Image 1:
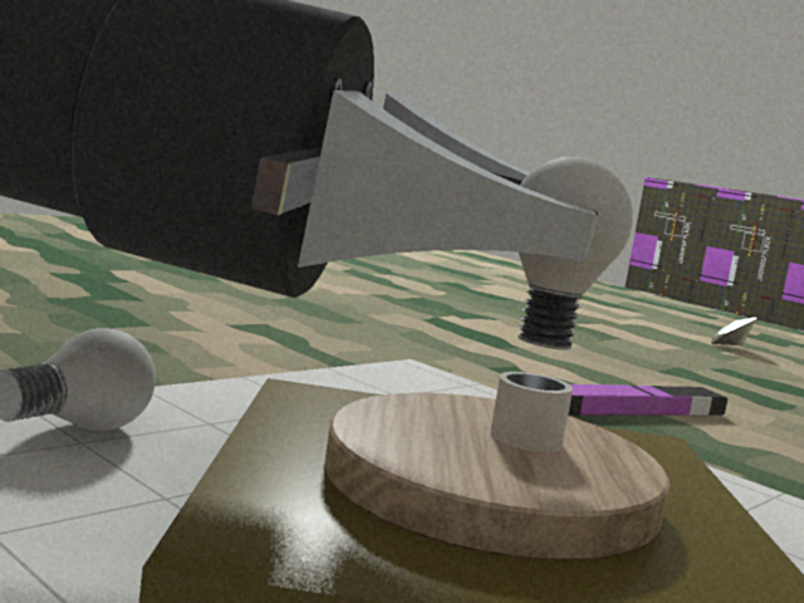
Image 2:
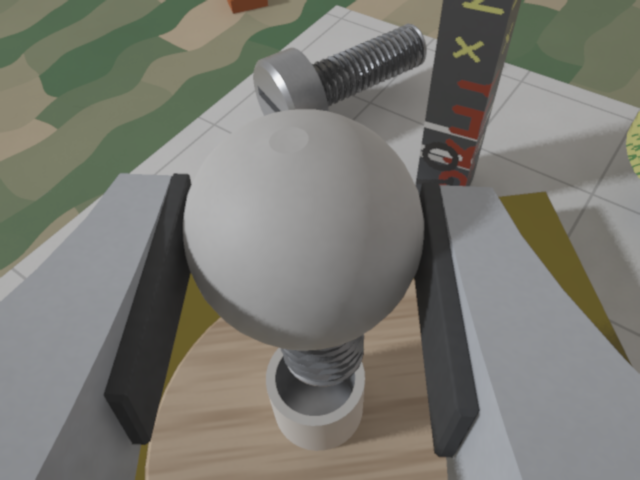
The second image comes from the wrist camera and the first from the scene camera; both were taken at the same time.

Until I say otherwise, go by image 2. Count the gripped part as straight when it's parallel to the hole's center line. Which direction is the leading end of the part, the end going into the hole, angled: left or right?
right

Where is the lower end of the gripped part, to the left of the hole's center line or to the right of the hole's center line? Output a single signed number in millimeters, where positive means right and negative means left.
2.0

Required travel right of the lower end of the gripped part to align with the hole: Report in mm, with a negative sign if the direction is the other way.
-2.0

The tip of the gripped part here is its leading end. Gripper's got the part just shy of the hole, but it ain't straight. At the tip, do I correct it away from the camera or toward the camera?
Away

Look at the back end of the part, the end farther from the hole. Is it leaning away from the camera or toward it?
Away
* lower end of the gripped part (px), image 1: (544, 343)
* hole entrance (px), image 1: (535, 382)
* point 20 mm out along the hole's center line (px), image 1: (549, 303)
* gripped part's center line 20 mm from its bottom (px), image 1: (560, 263)
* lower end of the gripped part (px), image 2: (324, 350)
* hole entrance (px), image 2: (315, 376)
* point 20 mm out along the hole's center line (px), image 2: (309, 324)
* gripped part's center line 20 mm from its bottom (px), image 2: (312, 282)
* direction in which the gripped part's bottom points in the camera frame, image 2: [0.10, 0.62, 0.78]
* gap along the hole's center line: 10.4 mm
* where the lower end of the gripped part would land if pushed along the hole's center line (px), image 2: (325, 374)
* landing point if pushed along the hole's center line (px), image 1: (537, 384)

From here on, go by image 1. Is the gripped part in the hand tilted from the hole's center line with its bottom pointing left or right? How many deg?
2 degrees left

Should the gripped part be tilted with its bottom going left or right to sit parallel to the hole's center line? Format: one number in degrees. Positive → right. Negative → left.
2
